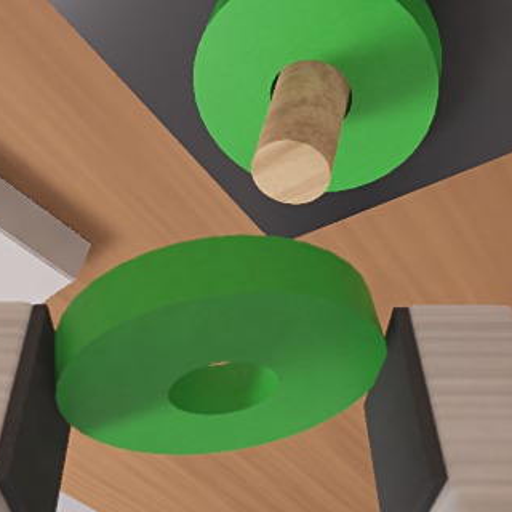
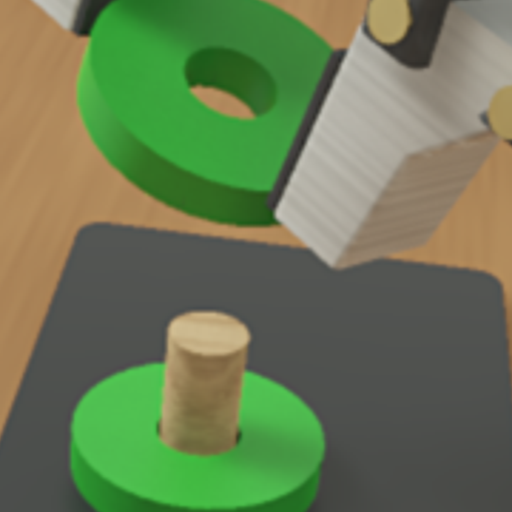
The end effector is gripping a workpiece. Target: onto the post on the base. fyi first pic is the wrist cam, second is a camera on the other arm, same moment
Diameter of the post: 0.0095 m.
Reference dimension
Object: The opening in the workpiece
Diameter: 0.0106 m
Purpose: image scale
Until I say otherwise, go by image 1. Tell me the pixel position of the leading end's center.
(214, 338)
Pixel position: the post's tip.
(290, 173)
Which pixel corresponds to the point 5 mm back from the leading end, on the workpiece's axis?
(221, 382)
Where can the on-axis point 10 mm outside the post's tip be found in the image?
(273, 235)
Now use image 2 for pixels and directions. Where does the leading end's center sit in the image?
(214, 121)
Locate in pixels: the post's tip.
(208, 333)
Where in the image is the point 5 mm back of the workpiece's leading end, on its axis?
(228, 87)
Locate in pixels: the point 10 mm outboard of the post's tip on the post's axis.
(216, 258)
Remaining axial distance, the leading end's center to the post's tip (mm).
25.4 mm
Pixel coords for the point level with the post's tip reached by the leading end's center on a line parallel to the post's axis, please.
(194, 321)
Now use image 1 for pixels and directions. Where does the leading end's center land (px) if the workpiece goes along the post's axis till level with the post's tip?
(266, 166)
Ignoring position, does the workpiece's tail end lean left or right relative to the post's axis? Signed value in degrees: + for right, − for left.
+22
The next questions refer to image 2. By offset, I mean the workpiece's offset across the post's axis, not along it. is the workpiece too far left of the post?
yes
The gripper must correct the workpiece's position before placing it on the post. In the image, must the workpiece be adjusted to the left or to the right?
To the right
